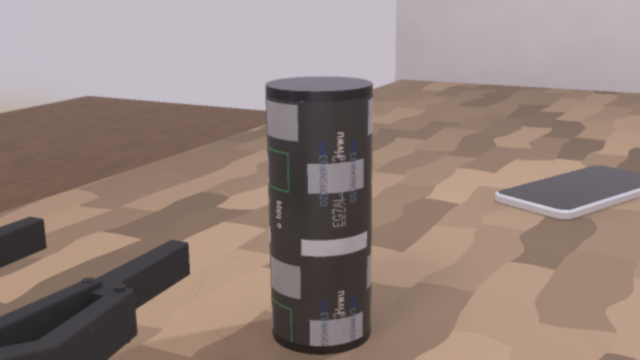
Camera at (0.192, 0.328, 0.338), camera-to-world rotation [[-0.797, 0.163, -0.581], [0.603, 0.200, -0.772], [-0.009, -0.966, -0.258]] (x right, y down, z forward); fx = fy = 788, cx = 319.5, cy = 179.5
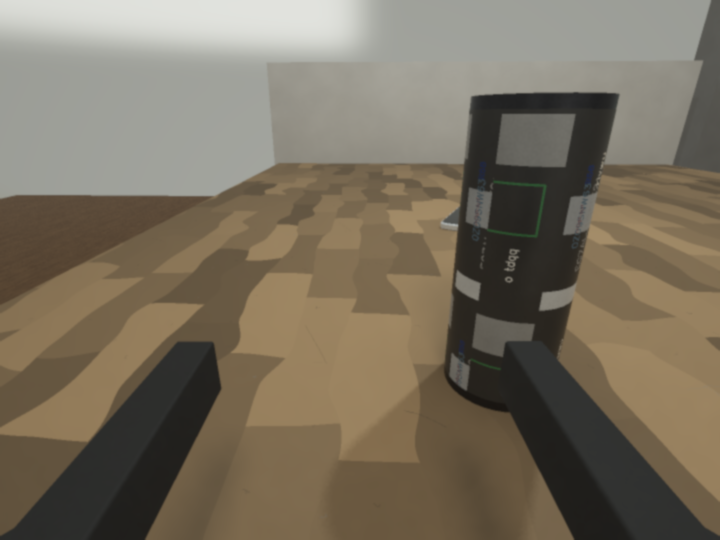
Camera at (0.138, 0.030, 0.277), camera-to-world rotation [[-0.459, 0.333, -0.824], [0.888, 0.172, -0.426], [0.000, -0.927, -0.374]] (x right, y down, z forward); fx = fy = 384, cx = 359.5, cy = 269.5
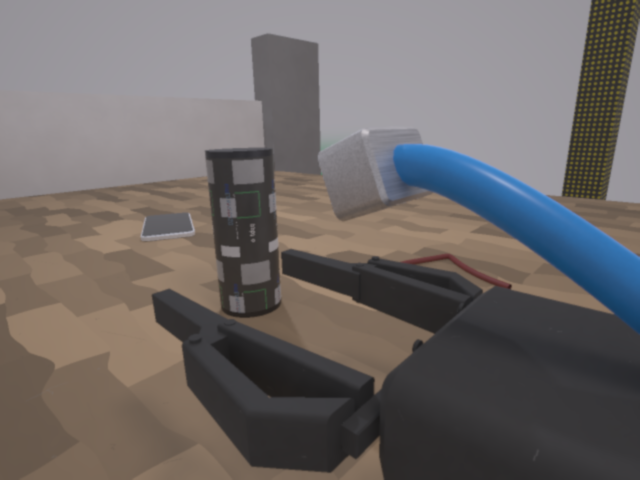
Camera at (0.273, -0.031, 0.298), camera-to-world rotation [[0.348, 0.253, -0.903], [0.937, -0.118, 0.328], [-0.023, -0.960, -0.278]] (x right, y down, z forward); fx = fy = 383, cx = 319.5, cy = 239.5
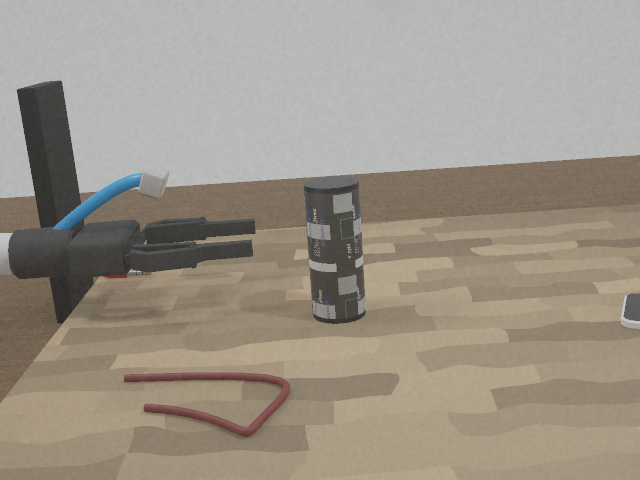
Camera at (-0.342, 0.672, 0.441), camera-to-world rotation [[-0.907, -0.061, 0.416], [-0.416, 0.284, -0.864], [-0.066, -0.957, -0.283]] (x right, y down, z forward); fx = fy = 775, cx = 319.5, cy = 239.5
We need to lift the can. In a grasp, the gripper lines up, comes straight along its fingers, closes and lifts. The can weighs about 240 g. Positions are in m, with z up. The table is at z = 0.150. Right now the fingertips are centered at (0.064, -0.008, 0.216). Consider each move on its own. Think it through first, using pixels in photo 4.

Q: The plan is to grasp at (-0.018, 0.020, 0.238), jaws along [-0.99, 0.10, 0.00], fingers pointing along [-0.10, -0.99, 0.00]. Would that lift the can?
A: Open fingertips: (278, 225) and (343, 231)
Their height above the table: 0.088 m
Way in: a finger hits the can at (335, 243).
Answer: No

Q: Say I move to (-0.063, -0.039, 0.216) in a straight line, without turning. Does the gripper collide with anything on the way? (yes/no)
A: Path of the gripper's tip: (253, 236) to (376, 235)
Height above the table: 0.066 m to 0.066 m
After 0.061 m, a finger hits the can at (310, 242).
Answer: yes

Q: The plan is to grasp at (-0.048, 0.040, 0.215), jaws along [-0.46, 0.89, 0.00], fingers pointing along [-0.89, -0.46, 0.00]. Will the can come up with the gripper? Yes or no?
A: Open fingertips: (329, 247) and (334, 271)
Their height above the table: 0.065 m
Way in: a finger hits the can at (313, 255).
Answer: No

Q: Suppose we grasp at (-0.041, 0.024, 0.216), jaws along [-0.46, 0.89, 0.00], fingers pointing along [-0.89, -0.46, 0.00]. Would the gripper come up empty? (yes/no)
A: Open fingertips: (329, 241) and (334, 264)
Their height above the table: 0.066 m
Way in: clear.
The fingers overlap it by 0.023 m from their tips.
Width at the pads: 0.052 m
Once gripped, the pads press on it about 10° from head-on.
Weight: about 240 g
Center of mass: (335, 249)
The pads can hold that.
Answer: no

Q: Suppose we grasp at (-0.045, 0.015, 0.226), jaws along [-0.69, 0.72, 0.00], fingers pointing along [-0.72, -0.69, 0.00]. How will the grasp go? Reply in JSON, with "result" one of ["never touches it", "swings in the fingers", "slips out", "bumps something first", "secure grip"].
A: Open fingertips: (326, 230) and (352, 249)
Their height above the table: 0.076 m
Way in: clear.
The fingers overlap it by 0.030 m from their tips.
Width at the pads: 0.052 m
Once gripped, the pads press on it head-on.
Weight: about 240 g
Center of mass: (335, 249)
The pads can hold that.
Answer: {"result": "secure grip"}

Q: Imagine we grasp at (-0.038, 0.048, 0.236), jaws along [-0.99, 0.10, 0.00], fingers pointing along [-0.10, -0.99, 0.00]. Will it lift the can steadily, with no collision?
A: Open fingertips: (283, 236) and (351, 243)
Their height above the table: 0.086 m
Way in: clear.
Between the pads: nothing. They close 0.005 m short of it.
Answer: No.

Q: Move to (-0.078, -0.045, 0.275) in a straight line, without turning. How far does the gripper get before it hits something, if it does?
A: Path of the gripper's tip: (253, 236) to (389, 178)
Height above the table: 0.066 m to 0.125 m
After 0.065 m, a finger hits the can at (308, 218).
Answer: About 0.065 m

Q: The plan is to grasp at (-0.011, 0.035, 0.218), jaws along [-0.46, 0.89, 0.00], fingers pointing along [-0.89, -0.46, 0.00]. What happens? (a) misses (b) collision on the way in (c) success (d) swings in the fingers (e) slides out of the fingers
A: Open fingertips: (297, 240) and (299, 263)
Their height above the table: 0.068 m
Way in: clear.
Between the pads: nothing. They close 0.009 m short of it.
Answer: a
